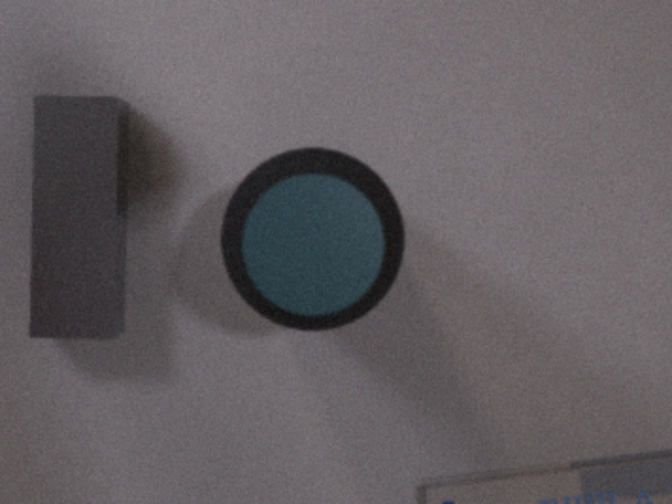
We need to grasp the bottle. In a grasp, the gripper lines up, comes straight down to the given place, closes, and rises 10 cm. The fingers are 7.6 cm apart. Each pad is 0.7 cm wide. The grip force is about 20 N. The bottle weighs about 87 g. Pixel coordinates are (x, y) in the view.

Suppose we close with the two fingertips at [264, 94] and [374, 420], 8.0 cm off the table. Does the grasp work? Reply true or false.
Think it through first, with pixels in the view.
Way in: clear.
The fingers overlap it by 2.1 cm from their tips.
Width at the pads: 3.2 cm
Once gripped, the pads press on it about 30° from head-on.
Weight: about 87 g
Center of mass: [312, 235], 0.1 cm horizontally from the middle of where it's gripped
The pads can hold that.
Answer: true
